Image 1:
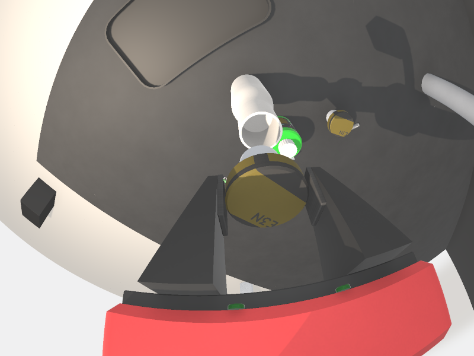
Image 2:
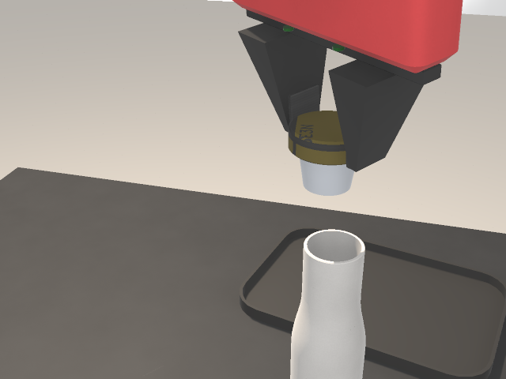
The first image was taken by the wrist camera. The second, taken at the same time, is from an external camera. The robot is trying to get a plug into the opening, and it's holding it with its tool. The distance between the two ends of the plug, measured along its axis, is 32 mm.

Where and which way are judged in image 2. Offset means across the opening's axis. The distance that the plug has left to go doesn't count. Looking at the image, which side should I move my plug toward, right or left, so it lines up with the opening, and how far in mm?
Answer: Right, 5.6 mm
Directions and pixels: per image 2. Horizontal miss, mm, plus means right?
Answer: -5.6 mm
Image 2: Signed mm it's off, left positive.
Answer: 5.6 mm
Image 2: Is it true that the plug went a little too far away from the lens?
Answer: Yes
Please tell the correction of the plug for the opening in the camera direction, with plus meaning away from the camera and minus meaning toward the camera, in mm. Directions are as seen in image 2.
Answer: -2.3 mm
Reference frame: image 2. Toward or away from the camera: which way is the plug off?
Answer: Away from the camera
